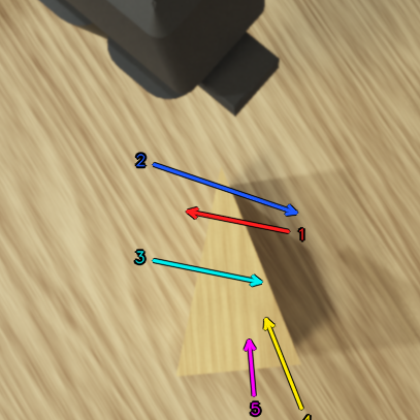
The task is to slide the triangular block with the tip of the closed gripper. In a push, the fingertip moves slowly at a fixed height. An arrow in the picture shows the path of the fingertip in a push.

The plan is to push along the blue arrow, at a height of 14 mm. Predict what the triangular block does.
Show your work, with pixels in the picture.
The push goes from (154, 164) to (295, 212).
In the picture, it goes mostly right.
The center of mass is at (235, 298).
The push's line passes above the center of mass.
Pushing right, above the center of mass, turns it clockwise.
Answer: It slides, and turns clockwise by about 50° (seen from above).
